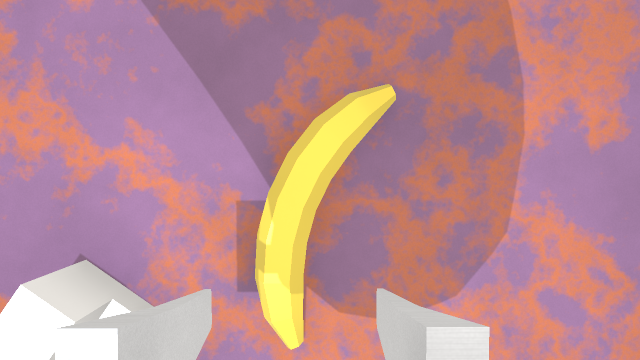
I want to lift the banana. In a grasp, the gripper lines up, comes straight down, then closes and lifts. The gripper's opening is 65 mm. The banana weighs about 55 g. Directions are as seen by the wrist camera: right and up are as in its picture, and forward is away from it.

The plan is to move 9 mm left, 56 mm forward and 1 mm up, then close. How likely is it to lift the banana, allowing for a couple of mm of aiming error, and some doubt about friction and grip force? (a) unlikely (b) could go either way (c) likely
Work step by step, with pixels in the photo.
Open fingertips: (226, 268) and (344, 268)
Their height above the table: 6 mm
Way in: clear.
The fingers overlap it by 17 mm from their tips.
Width at the pads: 26 mm
Once gripped, the pads press on it head-on.
Weight: about 55 g
Center of mass: (304, 205), 39 mm horizontally from the middle of where it's gripped
The pads can hold that.
Answer: c

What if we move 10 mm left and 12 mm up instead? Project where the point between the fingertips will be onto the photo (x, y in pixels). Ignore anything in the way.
(268, 276)
